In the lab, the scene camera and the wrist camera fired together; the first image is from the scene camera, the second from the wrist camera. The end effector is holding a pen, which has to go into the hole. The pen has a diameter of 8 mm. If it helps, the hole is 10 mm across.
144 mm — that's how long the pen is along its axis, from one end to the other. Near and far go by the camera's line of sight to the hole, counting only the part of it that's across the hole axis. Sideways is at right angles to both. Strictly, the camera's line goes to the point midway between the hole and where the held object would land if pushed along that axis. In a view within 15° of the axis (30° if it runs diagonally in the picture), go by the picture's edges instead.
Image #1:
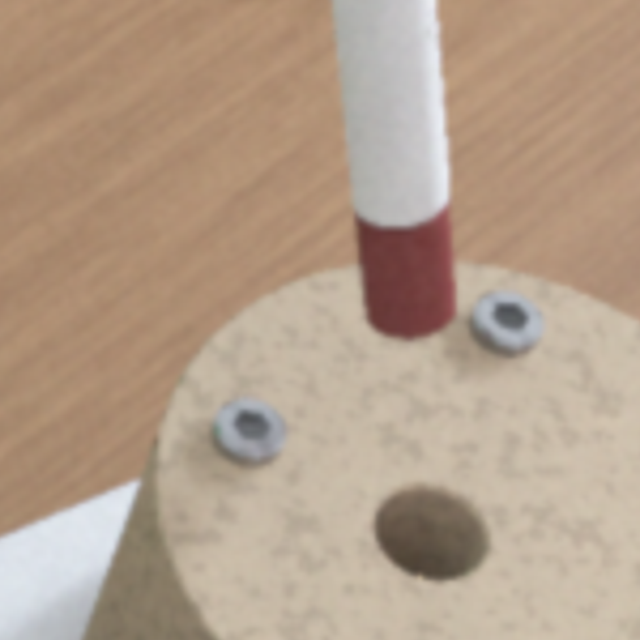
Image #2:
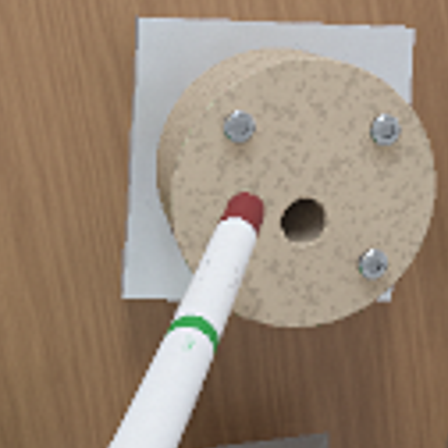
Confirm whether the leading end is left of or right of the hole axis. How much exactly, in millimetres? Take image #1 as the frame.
Left, 9.7 mm
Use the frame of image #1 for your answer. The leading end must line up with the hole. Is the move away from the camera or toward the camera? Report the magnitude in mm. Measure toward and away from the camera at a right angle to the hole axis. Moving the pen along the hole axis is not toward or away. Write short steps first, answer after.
Image #1: leading end at (411, 317), hole at (430, 532)
Image #2: leading end at (246, 209), hole at (304, 222)
Let g be the gap along the axis, d the offset away from image #1's camera, and s the offset to the right in image #1
s ≈ -9.7 mm
In image #1 it looks 16.5 mm out along the axis: 0.62 g + 0.78 d + 0.02 s = 16.5
In image #2 it looks -10.2 mm out along the axis: 0.32 g - 0.92 d + 0.23 s = -10.2
Solving: g = 11.1 mm, d = 12.5 mm
Answer: Toward, 12.5 mm
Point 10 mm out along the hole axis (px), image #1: (463, 468)
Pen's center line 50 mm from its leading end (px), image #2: (196, 328)
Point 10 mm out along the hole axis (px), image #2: (314, 233)
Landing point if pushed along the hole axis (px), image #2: (237, 197)
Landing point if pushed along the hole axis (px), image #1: (377, 391)
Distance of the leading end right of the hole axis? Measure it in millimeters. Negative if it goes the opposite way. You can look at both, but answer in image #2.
-14.8
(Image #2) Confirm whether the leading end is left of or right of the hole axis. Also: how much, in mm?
Left, 14.8 mm
